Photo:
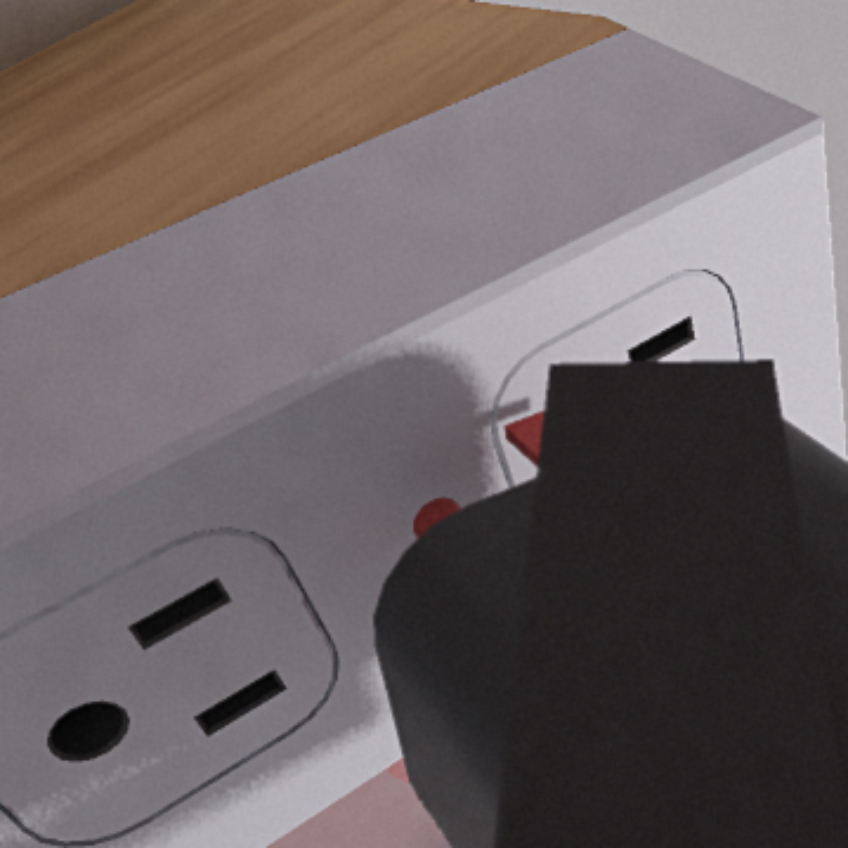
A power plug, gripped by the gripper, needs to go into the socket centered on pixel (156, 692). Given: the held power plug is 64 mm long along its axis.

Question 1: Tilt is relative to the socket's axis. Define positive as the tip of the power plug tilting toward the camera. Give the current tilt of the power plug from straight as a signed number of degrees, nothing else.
-2
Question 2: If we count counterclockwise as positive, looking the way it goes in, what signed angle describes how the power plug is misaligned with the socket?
-10°
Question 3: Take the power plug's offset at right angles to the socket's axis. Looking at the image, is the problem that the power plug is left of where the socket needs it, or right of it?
It's right of it.
